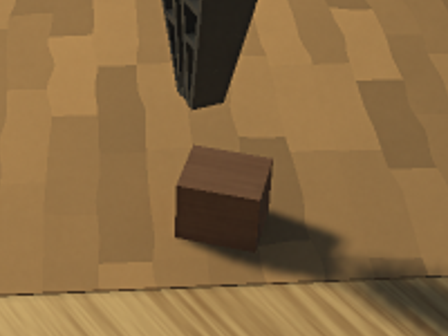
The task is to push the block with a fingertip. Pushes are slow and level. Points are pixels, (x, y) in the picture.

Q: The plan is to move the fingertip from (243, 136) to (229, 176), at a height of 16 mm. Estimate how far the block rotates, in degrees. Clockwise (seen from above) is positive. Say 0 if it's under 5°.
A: 0
